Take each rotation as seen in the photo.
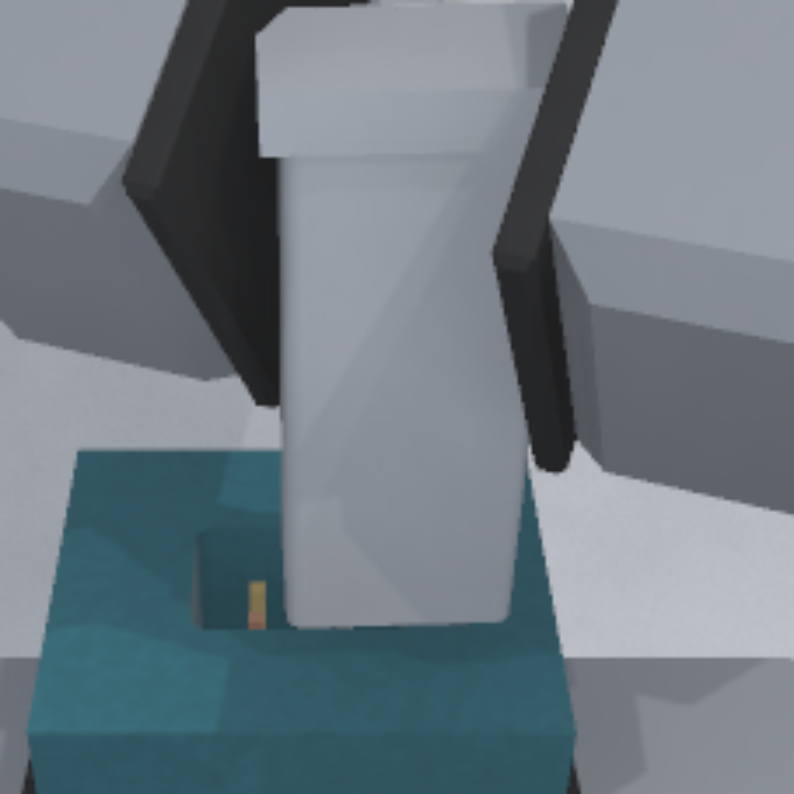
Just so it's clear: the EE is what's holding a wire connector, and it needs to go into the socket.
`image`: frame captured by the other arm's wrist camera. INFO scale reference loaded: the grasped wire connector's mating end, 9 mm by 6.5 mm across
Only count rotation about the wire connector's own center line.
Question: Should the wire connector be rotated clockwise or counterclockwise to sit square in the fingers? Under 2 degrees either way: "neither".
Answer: Clockwise
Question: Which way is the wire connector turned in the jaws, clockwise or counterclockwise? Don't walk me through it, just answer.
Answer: Counterclockwise
